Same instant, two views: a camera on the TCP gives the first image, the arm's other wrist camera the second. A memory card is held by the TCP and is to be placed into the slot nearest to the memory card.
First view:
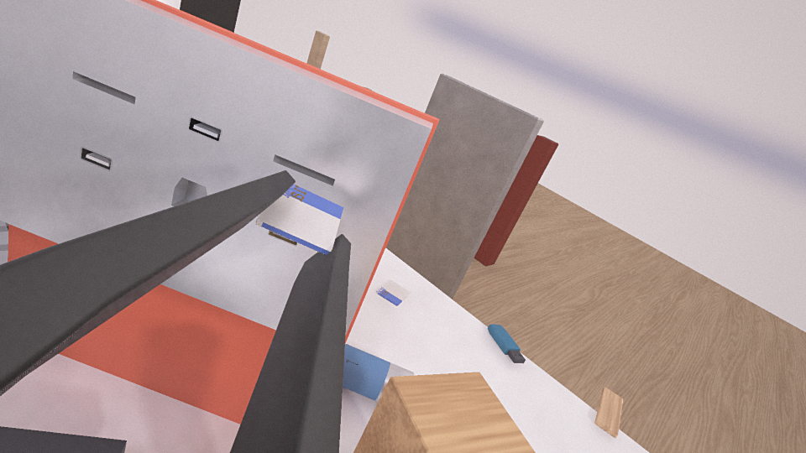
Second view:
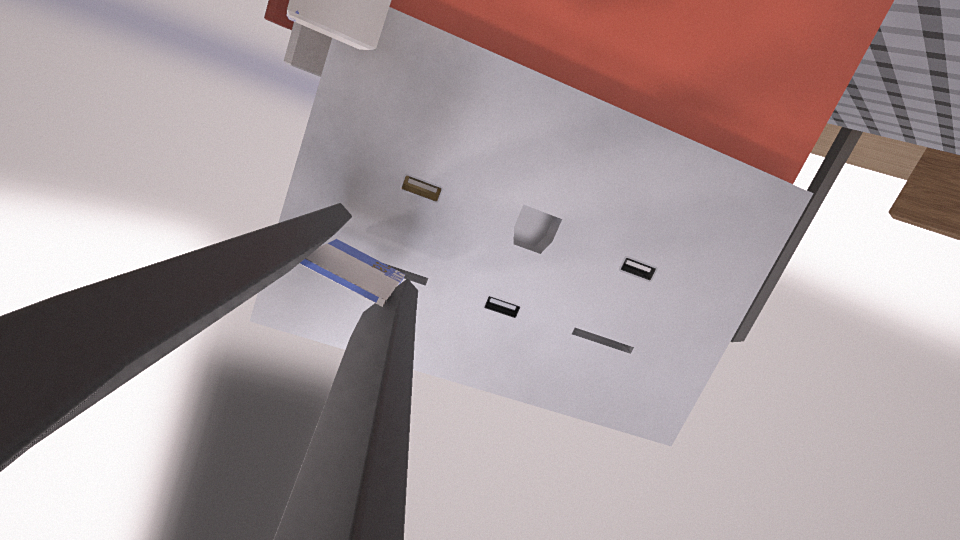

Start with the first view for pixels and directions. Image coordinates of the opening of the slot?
(304, 170)
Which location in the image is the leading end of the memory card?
(312, 195)
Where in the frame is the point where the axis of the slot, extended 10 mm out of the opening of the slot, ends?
(295, 177)
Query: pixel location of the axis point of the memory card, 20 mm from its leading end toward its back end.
(301, 220)
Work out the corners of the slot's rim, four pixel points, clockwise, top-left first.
(274, 154), (335, 179), (333, 186), (272, 161)
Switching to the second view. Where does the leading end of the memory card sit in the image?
(369, 259)
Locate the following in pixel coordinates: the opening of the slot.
(392, 270)
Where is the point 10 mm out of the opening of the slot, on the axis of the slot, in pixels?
(390, 279)
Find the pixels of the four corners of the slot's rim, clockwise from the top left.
(357, 254), (428, 278), (425, 285), (354, 262)
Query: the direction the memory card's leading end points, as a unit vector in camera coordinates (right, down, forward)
[0.01, -0.20, 0.98]
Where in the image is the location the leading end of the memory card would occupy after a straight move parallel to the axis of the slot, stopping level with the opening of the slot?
(372, 251)
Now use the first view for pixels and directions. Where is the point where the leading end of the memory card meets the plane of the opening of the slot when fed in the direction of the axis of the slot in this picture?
(320, 188)
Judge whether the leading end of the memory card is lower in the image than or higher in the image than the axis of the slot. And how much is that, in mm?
6.9 mm lower
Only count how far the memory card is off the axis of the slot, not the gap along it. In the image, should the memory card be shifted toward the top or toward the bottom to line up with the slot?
Toward the top
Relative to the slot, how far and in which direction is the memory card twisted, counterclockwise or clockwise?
It's twisted 7.1° clockwise.
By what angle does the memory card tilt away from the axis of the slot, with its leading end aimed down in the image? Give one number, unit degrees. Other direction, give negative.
-6.6
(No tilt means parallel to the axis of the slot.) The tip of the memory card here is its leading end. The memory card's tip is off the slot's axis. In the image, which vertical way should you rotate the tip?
Down
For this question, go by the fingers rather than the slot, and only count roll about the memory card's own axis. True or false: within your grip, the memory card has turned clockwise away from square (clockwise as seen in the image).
False
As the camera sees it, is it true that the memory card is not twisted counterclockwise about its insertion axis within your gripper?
No
